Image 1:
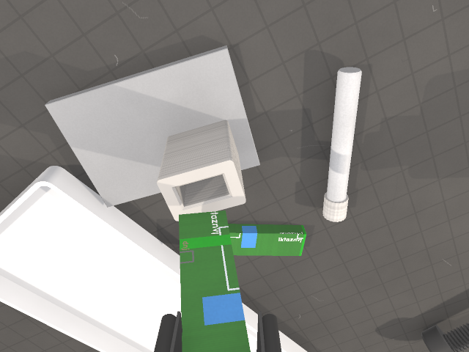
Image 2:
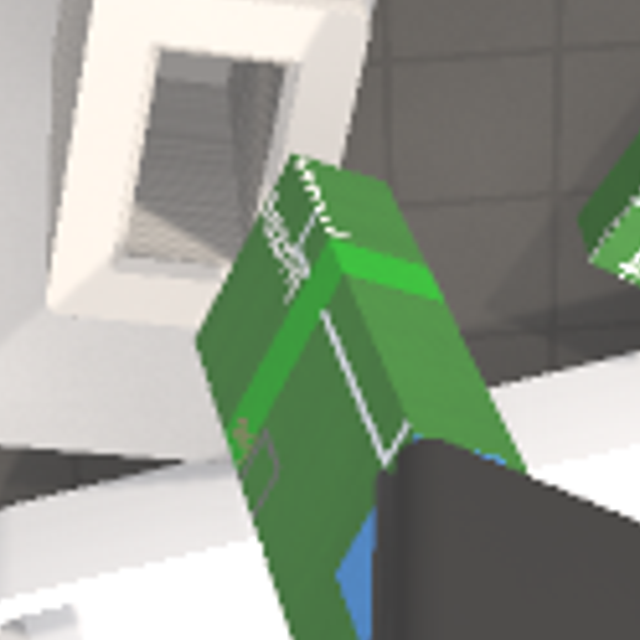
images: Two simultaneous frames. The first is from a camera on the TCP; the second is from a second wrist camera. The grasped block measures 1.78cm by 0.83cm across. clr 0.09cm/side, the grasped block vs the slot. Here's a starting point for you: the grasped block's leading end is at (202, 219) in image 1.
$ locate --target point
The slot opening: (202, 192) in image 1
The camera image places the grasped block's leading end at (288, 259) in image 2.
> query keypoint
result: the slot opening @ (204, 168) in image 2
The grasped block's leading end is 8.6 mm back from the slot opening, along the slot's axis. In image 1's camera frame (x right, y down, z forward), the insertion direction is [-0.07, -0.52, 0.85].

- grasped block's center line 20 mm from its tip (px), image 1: (206, 261)
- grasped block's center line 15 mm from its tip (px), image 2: (333, 370)
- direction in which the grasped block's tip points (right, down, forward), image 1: [-0.14, -0.62, 0.77]
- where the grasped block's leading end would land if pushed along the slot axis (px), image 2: (280, 199)
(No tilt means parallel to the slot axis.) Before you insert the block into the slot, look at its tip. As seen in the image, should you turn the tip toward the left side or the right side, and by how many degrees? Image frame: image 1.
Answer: The right side, 5.0 degrees
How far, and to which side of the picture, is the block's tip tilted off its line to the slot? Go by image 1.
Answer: 5.0° to the left
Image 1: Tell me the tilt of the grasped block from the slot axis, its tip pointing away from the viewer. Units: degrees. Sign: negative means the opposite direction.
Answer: -6.8
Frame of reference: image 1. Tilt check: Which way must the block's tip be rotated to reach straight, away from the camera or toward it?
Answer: The tip must be rotated 6.8° away from the camera.
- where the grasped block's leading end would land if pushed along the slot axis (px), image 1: (203, 206)
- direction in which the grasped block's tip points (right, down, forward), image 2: [-0.27, -0.47, 0.84]
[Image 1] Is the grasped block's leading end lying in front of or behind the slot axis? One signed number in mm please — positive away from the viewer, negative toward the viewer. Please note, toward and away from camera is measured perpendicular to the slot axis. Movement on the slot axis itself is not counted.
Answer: +6.9
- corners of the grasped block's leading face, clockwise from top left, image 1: (178, 214), (225, 209), (225, 224), (180, 229)
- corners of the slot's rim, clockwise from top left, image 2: (160, 55), (287, 70), (245, 275), (123, 262)
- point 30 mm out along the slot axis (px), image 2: (222, 399)
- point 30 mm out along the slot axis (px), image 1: (201, 244)
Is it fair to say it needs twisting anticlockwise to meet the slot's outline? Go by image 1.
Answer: Yes
